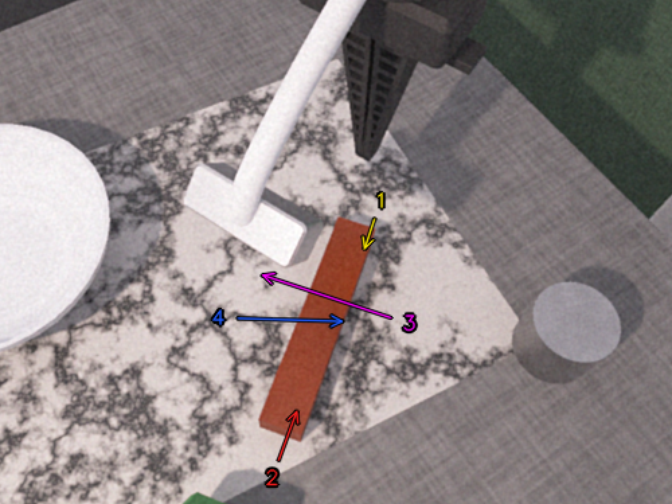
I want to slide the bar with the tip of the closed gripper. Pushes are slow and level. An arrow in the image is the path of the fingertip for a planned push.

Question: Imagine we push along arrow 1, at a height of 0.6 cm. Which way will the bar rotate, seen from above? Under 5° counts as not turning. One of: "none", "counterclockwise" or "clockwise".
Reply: none
